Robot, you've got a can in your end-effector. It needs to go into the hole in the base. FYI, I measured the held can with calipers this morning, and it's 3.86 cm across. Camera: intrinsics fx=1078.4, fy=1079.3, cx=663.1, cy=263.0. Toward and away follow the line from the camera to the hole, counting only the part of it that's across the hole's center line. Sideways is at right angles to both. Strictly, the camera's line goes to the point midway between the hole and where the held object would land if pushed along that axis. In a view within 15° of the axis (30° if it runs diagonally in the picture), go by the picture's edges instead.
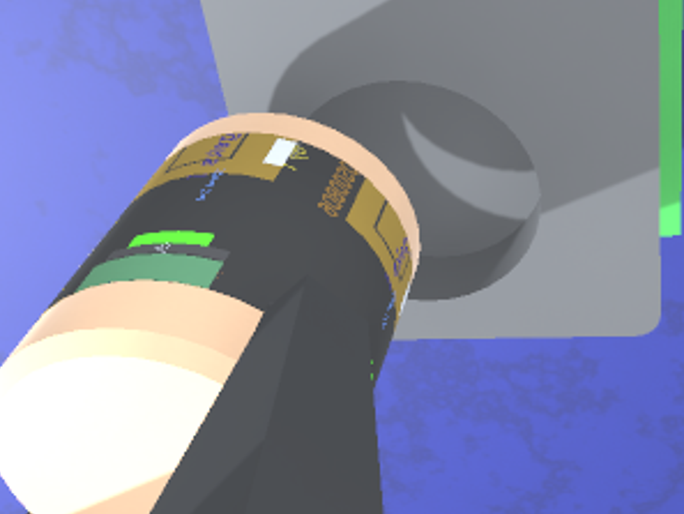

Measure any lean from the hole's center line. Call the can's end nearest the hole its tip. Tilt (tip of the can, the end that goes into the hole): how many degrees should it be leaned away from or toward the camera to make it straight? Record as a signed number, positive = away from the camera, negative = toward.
2°
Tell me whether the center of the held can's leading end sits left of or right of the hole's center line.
left
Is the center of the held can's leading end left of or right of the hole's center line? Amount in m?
left, 0.015 m
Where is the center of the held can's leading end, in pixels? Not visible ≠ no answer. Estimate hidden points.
(293, 221)
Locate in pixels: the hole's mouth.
(414, 197)
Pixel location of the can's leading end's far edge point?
(262, 302)
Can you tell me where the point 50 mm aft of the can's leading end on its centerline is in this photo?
(161, 463)
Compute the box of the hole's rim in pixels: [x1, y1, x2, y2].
[285, 81, 540, 300]
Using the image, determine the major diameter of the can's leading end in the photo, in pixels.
241 px
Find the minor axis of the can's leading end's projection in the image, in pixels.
182 px
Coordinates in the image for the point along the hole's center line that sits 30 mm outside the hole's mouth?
(376, 308)
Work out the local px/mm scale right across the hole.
6.4
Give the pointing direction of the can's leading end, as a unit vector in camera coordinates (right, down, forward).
[0.02, -0.58, 0.82]
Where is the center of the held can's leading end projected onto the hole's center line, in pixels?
(402, 231)
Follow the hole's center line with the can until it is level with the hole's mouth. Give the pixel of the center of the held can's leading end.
(310, 188)
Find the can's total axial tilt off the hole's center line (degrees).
3°
